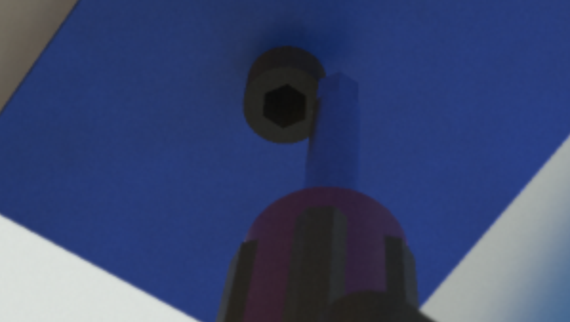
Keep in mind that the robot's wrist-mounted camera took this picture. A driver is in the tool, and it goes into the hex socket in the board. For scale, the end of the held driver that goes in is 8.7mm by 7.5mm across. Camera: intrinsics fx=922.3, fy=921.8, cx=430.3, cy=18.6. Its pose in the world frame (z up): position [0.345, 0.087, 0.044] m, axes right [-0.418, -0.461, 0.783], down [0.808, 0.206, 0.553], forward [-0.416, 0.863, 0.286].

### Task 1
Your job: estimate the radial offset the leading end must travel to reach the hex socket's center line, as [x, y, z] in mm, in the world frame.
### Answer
[6.7, 5.1, -6.2]
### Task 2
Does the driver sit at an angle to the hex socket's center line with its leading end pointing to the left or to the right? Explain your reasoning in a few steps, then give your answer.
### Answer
Leading end at [337, 90]
50 mm back along its center line: [328, 233]
If it were straight, that would be at [344, 234]
The difference has a component of 16.1 px to the left
At about 7.21 px/mm, that's 16.1 / 7.21 = 2.2 mm
Its tail end leans asin(2.2 / 50) = 3° that way, so its leading end points to the right
Final answer: right
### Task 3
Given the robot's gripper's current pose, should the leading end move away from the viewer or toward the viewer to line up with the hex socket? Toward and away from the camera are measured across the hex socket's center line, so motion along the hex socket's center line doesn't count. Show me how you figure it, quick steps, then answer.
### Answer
Leading end at [337, 90], hex socket at [285, 106]
Gap along the axis ≈ 0.3 mm
Pushed straight in, it lands at [337, 90]
Its miss has a component of 16.7 px toward the viewer
Scale that way ≈ 4.81 px/mm
Offset = 16.7 / 4.81 = 3.5 mm
Final answer: away
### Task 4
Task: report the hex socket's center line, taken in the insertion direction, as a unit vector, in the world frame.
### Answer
[-0.61, 0.79, 0.00]
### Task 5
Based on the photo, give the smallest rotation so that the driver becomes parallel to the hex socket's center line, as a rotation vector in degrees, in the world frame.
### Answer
[-2, -1, -1]
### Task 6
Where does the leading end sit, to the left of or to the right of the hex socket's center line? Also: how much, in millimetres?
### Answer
right, 9.9 mm
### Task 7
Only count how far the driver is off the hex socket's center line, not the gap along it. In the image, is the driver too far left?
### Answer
No
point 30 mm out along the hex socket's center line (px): [278, 184]
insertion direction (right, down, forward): [-0.11, -0.33, 0.94]
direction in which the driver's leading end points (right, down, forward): [-0.07, -0.32, 0.94]
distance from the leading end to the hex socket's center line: 10.5 mm
